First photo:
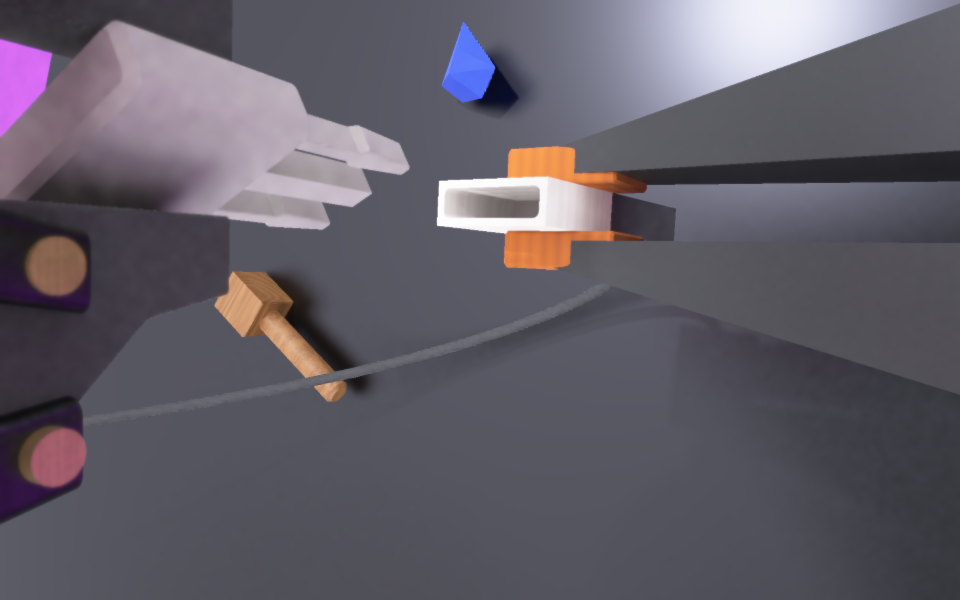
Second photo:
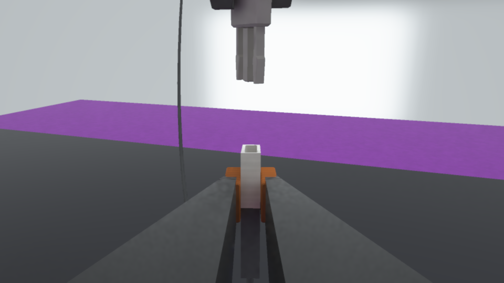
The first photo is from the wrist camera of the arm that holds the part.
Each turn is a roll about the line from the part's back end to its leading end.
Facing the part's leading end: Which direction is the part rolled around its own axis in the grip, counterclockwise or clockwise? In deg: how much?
Clockwise, 30.1°
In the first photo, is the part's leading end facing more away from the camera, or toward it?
Away
